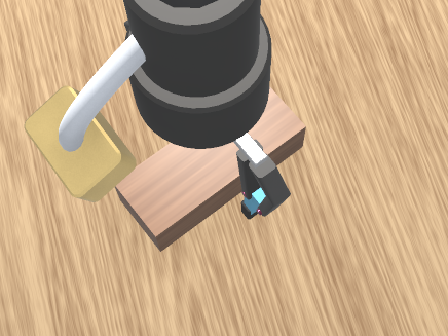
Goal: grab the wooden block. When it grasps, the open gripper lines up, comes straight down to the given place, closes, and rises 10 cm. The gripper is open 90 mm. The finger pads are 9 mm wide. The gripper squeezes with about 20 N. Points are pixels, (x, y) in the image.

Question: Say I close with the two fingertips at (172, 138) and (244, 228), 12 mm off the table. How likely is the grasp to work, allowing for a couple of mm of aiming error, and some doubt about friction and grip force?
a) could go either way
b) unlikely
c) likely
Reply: c
